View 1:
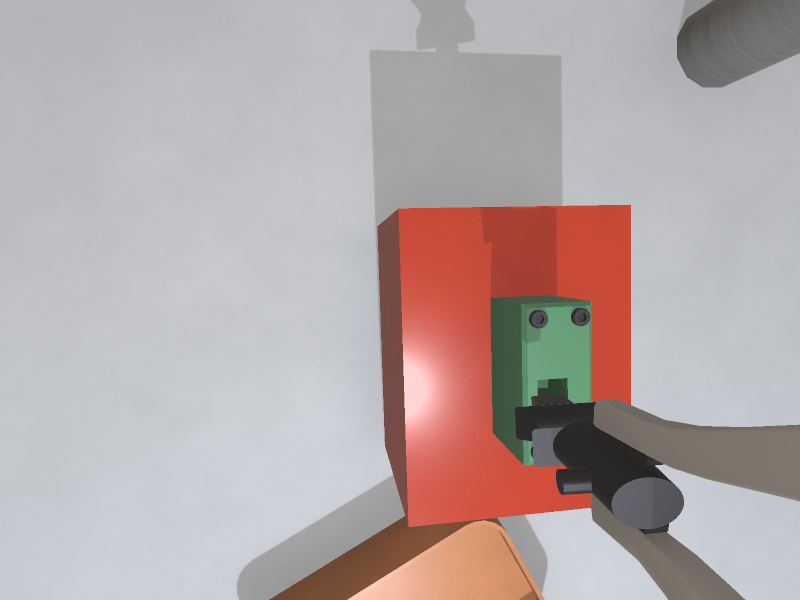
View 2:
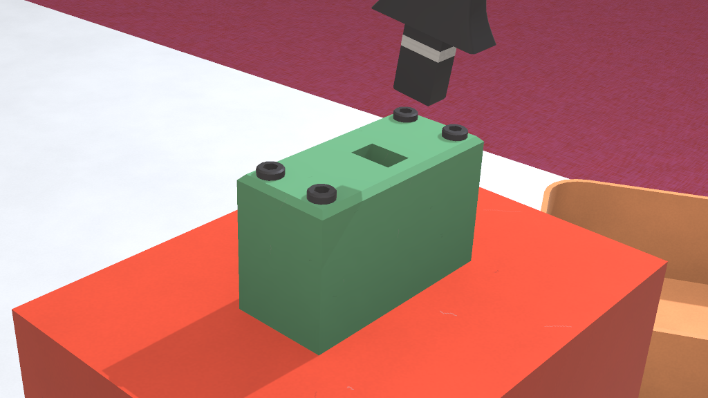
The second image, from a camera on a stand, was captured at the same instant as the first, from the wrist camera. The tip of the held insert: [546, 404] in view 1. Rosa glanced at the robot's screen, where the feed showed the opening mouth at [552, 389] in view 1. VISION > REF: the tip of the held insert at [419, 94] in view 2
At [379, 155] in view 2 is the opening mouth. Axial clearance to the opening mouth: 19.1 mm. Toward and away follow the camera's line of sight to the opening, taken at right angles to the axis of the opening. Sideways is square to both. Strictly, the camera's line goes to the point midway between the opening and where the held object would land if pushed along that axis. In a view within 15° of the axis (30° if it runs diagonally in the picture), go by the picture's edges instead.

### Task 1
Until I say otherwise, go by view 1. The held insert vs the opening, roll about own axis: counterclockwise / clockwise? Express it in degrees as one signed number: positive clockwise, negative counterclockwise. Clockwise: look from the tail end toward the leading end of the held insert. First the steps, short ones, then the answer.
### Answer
Across its leading end, its midline runs from [531, 405] to [561, 403]
Matched to the opening, that would run from [531, 405] to [561, 404]
So it's rolled about 2° counterclockwise
=> -2

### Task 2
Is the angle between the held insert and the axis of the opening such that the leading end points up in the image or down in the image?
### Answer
up

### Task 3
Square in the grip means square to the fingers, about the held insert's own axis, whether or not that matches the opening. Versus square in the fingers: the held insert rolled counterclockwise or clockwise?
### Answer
counterclockwise

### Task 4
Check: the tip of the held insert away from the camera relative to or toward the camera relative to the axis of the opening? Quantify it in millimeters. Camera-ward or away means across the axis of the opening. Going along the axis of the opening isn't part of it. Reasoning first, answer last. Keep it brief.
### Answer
View 1: leading end at [546, 404], opening at [552, 389]
View 2: leading end at [419, 94], opening at [379, 155]
Let g be the gap along the axis, d the offset away from view 1's camera, and s the offset downward in view 1
s ≈ 5.5 mm
In view 1 it looks 0.7 mm out along the axis: 0.48 g + 0.88 d - 0.03 s = 0.7
In view 2 it looks 14.3 mm out along the axis: 0.91 g + 0.4 d + 0.13 s = 14.3
Solving: g = 19.1 mm, d = -9.4 mm
=> toward, 9.4 mm

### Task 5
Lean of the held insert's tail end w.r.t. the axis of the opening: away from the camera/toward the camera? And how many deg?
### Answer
toward, 7°

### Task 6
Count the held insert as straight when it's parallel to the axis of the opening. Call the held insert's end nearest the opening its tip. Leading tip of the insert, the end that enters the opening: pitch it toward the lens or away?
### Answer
Toward the lens

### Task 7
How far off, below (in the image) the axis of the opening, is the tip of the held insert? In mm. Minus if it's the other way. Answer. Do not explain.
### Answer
5.5

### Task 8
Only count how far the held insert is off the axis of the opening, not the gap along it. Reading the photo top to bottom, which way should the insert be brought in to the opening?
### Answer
Toward the top
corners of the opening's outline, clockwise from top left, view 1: [537, 380], [567, 378], [567, 398], [537, 400]
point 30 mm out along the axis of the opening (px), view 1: [595, 413]
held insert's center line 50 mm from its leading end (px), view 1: [610, 466]
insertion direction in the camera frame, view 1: [-0.14, -0.06, 0.99]
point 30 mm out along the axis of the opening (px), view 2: [386, 36]
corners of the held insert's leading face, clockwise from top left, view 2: [394, 89], [410, 82], [443, 99], [428, 106]
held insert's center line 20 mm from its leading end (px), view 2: [435, 12]
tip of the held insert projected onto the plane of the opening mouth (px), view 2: [413, 170]
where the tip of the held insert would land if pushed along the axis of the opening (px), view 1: [524, 389]

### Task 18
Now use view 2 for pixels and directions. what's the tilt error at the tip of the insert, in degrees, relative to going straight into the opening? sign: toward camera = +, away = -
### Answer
-6°
